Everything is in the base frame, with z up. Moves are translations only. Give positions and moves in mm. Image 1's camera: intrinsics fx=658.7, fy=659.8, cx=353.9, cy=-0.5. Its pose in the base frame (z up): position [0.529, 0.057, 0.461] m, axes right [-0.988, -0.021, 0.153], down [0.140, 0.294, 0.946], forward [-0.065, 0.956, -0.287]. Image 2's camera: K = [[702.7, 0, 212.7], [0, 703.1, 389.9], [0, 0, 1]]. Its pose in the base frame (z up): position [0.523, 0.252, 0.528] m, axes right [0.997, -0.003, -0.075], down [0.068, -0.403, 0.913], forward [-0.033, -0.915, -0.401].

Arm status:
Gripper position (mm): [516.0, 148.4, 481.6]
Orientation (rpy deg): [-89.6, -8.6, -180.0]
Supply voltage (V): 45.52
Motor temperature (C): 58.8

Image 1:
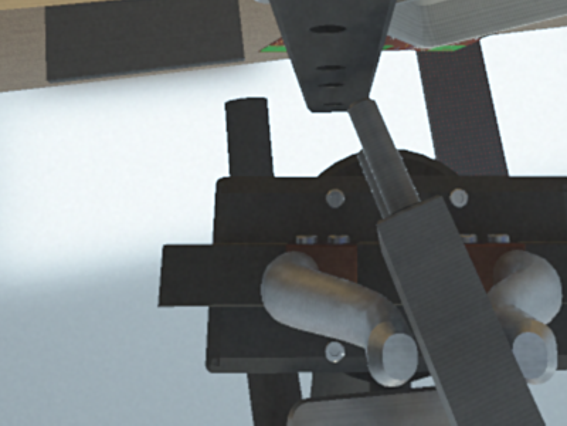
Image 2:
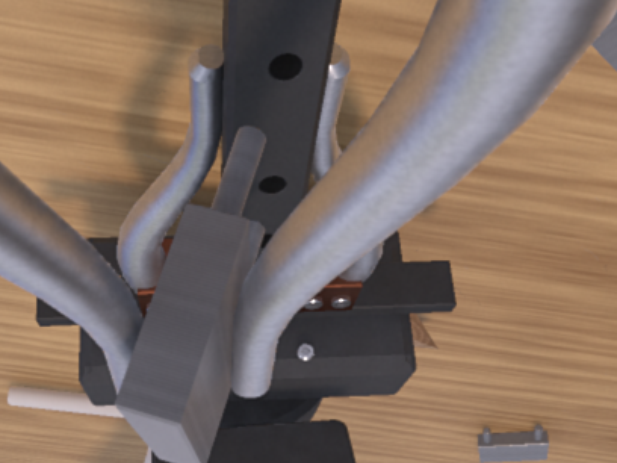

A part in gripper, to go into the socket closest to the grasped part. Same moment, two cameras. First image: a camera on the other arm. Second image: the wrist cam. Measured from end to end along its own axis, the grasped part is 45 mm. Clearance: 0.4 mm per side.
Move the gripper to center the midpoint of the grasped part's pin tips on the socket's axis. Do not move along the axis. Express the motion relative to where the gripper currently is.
[5.0, -1.5, -0.6]
